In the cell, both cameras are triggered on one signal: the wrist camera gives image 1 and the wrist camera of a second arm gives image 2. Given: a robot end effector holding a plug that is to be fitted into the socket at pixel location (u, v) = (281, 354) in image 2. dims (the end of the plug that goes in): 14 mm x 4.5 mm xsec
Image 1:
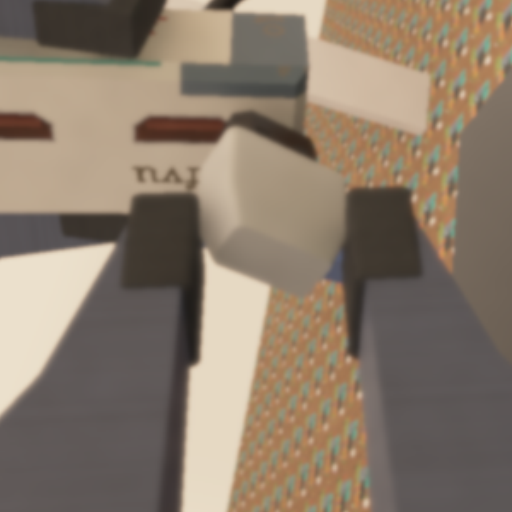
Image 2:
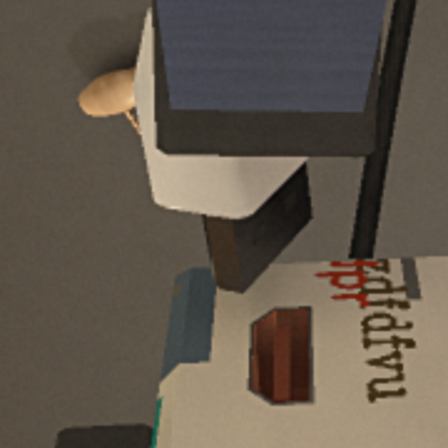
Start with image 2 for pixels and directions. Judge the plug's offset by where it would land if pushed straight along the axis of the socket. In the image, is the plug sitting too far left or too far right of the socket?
Left
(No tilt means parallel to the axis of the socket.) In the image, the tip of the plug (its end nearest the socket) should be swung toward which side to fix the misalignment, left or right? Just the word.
left
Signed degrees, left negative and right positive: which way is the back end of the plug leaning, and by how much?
-3.4°
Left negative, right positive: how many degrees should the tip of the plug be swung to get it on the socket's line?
-3.4°
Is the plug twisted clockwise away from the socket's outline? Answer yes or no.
Yes
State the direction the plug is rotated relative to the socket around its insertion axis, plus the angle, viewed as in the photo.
clockwise, 27.7°
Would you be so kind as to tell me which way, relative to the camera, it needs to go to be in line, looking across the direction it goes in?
Toward the camera
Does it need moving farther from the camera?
No.
